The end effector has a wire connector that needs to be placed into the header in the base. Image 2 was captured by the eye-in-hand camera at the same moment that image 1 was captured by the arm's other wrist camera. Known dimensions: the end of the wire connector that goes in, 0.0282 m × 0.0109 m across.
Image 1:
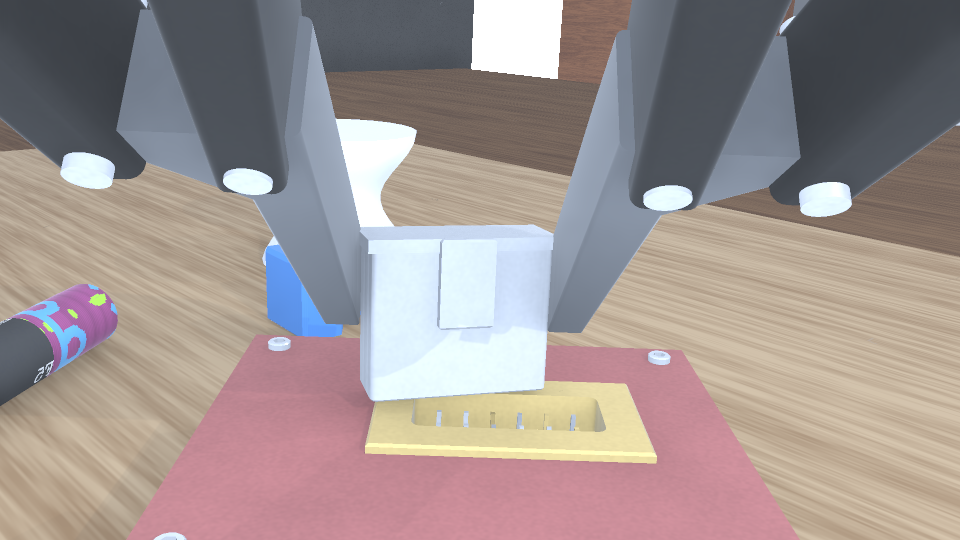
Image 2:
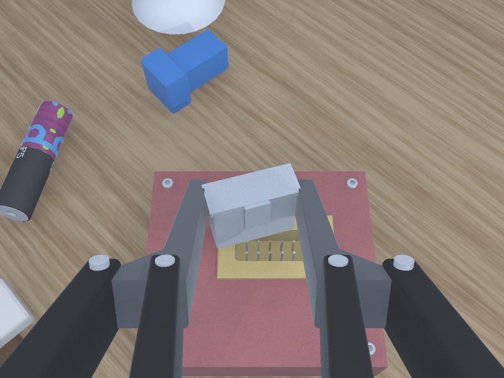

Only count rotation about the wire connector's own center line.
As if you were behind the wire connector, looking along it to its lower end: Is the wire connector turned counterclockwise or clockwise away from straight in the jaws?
Counterclockwise

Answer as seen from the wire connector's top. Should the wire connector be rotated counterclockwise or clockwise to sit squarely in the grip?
Clockwise
